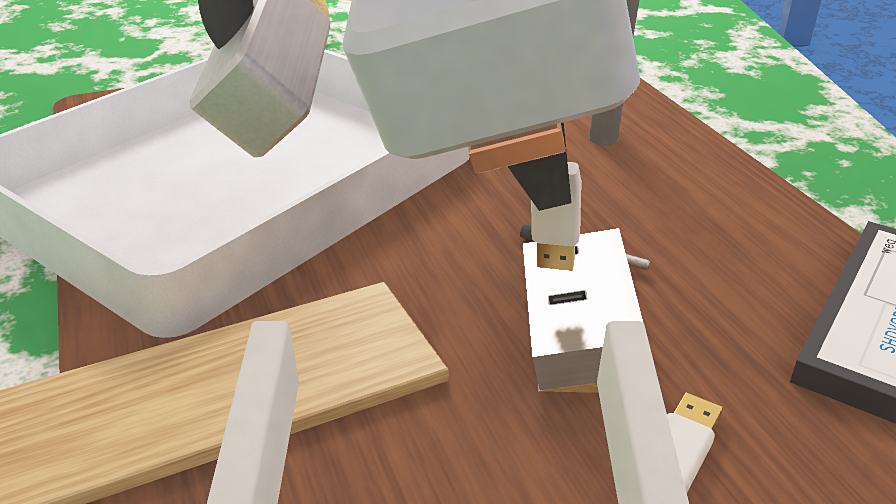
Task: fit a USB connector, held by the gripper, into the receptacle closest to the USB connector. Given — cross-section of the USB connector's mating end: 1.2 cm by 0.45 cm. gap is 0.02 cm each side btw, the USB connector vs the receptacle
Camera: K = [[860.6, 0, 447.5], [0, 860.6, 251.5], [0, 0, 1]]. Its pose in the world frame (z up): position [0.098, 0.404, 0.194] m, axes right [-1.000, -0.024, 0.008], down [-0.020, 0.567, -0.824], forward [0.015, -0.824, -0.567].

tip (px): (555, 265)
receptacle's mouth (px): (567, 297)
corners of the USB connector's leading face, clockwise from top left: (538, 258), (574, 262), (573, 271), (536, 267)
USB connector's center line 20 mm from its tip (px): (555, 218)
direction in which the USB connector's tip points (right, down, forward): [0.08, 0.74, 0.67]
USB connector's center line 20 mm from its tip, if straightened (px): (547, 214)
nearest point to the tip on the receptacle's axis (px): (562, 267)
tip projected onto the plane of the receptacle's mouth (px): (560, 295)
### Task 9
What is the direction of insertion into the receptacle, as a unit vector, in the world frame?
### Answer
[-0.22, 0.00, -0.98]
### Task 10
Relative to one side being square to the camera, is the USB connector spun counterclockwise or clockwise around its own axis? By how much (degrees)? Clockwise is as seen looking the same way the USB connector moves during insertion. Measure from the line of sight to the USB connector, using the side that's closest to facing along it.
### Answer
clockwise, 8.2 degrees
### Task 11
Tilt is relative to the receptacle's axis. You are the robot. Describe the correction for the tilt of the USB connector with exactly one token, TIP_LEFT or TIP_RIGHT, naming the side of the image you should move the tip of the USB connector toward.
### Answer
TIP_RIGHT
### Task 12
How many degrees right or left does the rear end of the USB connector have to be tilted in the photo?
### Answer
7.3° left.
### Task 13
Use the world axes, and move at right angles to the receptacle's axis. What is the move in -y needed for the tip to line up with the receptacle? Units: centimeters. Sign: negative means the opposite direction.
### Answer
-0.20
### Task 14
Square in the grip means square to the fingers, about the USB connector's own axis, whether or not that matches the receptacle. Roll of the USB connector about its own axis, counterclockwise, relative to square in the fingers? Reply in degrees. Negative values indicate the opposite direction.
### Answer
-13.5
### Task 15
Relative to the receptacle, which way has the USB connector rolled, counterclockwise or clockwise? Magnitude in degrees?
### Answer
clockwise, 13.3 degrees
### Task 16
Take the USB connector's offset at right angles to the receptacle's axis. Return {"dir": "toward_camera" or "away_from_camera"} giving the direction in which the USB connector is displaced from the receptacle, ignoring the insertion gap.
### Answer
{"dir": "away_from_camera"}
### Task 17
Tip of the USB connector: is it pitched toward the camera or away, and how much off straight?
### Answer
Away, 7.8°
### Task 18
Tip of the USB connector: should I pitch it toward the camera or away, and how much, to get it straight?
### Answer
Toward, 7.8°
